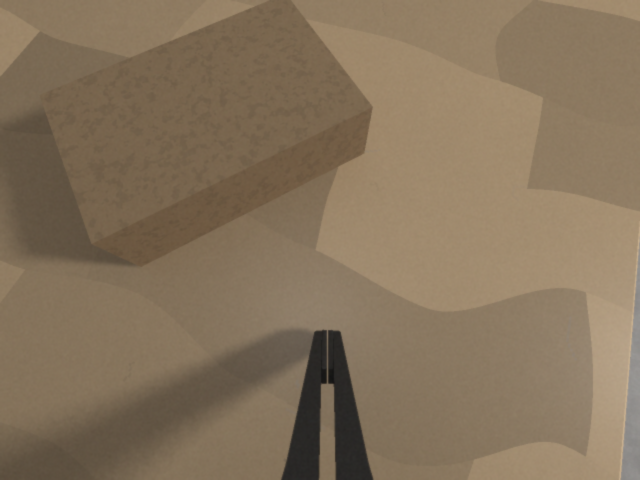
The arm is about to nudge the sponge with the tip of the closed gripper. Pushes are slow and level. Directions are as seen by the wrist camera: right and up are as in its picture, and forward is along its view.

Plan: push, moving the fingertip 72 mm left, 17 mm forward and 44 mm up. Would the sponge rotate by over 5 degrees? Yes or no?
Yes
